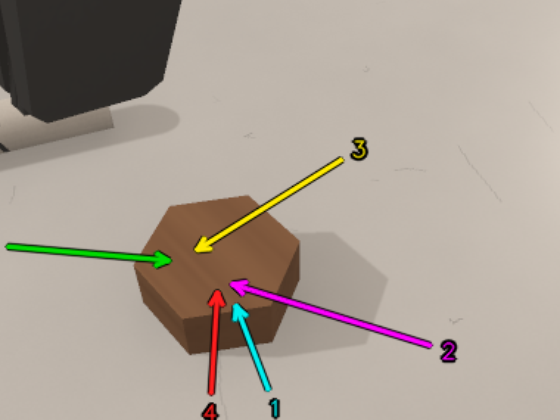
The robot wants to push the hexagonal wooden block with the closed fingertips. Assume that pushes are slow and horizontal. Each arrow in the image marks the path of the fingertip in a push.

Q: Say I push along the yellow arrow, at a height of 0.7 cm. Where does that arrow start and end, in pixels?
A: From (341, 159) to (197, 249)

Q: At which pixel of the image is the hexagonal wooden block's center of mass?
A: (219, 272)

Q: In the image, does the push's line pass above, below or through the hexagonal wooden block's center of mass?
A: Above it

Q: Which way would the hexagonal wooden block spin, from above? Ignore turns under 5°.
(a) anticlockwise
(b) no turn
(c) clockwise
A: a
